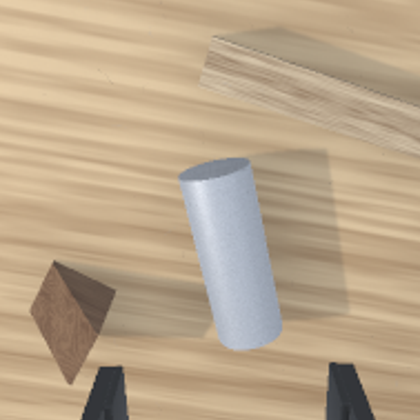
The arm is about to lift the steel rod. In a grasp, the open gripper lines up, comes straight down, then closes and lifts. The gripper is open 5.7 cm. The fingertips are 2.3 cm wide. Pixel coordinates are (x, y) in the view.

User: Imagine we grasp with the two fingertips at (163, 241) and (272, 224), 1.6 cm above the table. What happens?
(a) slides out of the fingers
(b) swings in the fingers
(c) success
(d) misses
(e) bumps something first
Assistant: c
